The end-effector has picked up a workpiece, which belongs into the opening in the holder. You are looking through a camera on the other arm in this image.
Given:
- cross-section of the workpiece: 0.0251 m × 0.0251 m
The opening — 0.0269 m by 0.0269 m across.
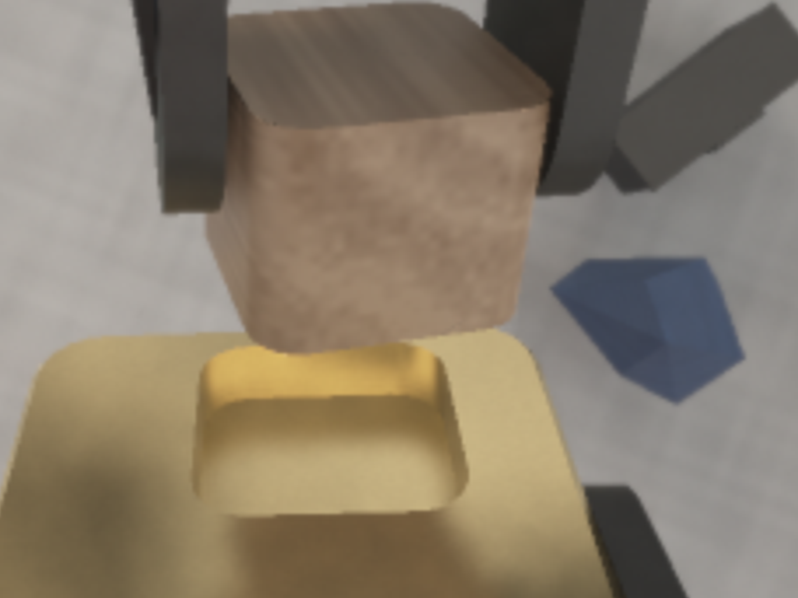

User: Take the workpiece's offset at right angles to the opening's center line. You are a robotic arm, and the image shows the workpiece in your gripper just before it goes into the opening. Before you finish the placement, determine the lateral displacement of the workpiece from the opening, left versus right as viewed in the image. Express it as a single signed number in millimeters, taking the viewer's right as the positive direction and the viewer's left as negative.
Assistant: +2.9 mm
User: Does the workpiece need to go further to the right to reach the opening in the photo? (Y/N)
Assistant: N
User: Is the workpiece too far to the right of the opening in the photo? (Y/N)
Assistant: Y
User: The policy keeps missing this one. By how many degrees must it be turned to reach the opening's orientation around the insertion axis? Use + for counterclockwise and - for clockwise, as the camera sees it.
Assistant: -15°
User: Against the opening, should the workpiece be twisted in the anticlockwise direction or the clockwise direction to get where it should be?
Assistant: clockwise
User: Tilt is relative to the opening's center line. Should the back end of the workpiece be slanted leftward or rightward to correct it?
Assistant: It should be slanted leftward.
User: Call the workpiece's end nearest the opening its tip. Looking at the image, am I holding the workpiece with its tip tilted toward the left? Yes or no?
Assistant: Yes
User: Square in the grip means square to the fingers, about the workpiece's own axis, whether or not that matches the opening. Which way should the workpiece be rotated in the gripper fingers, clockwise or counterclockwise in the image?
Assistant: Clockwise
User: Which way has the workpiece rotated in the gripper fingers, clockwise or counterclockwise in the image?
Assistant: Counterclockwise
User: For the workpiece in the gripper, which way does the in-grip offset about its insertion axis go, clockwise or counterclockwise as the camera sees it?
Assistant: counterclockwise
